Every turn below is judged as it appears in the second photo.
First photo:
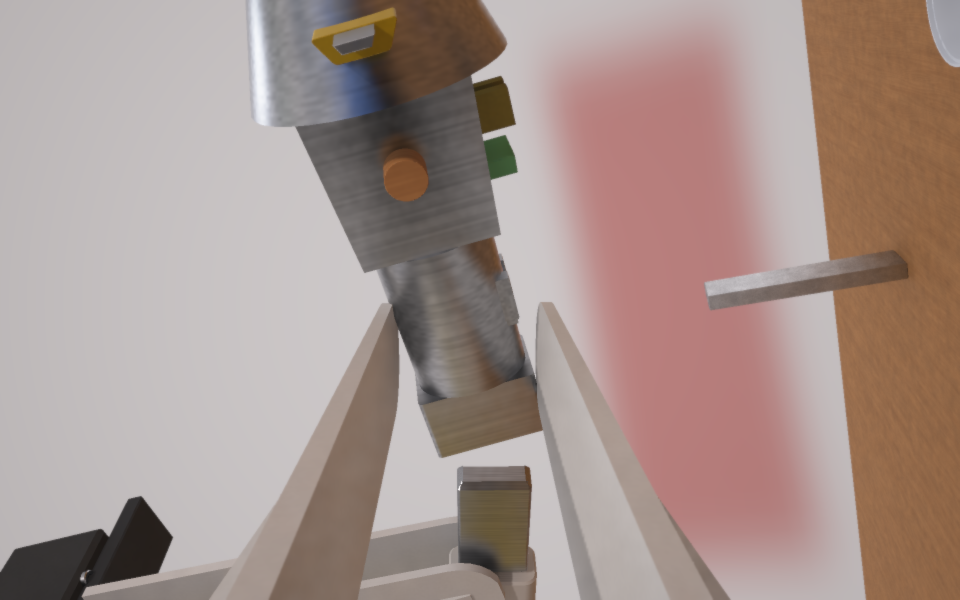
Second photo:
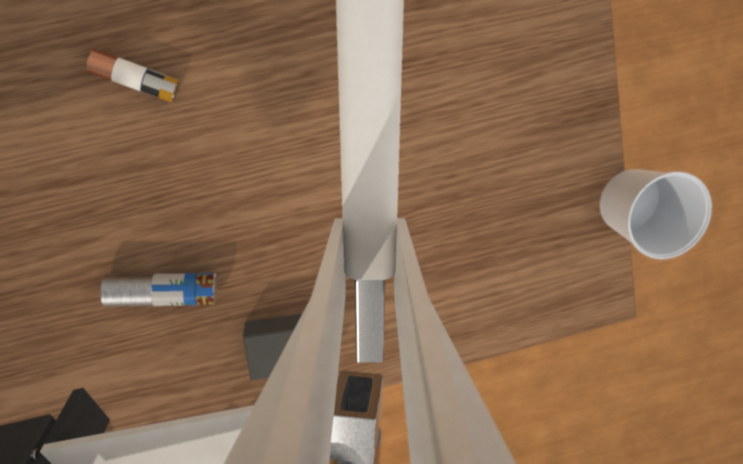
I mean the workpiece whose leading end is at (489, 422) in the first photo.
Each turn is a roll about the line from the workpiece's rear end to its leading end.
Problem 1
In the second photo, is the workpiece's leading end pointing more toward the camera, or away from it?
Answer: toward

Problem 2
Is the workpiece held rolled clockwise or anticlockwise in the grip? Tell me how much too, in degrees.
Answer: clockwise, 7°

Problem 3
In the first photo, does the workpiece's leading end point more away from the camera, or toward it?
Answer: away
